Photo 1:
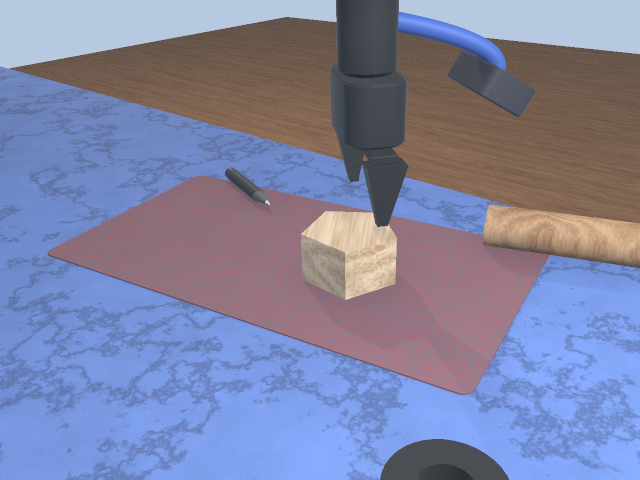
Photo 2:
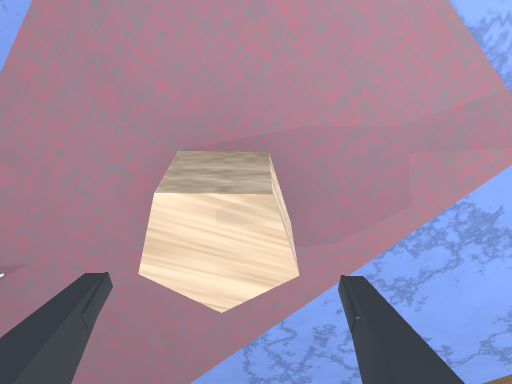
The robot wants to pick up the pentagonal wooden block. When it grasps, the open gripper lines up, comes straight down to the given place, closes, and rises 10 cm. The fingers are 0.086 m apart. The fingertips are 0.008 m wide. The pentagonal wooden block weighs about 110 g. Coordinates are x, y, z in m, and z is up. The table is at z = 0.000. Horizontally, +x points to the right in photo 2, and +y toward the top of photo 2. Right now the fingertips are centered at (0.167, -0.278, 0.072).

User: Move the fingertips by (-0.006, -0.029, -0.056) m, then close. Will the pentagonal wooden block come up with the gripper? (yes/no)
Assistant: yes

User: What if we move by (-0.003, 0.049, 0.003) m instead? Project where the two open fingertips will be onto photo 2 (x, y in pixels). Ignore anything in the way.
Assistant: (54, 163) and (356, 168)

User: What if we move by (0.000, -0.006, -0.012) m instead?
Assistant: (126, 268) and (330, 270)

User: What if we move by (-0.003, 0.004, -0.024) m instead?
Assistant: (124, 232) and (320, 234)
